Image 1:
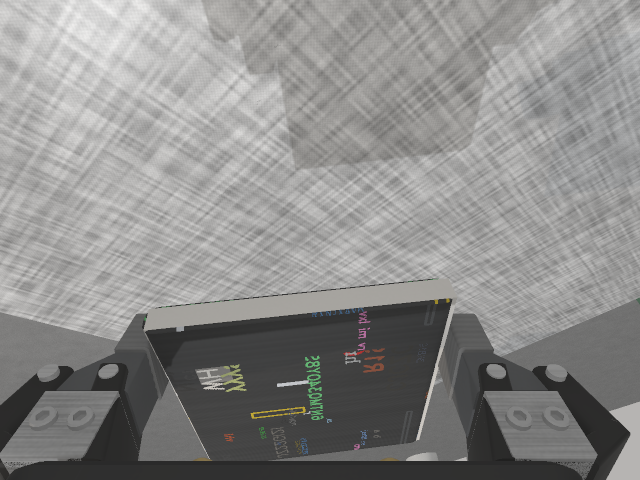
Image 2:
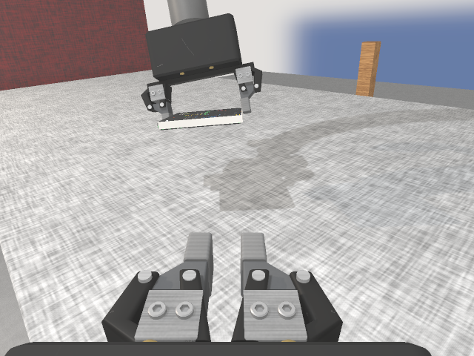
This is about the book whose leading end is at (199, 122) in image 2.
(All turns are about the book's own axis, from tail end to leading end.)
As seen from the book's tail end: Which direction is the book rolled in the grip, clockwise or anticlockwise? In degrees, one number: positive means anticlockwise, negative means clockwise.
6
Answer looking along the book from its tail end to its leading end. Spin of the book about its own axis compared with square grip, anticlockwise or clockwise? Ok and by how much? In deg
anticlockwise, 6 degrees
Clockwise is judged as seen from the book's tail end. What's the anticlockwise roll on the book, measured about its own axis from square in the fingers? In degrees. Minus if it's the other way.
6
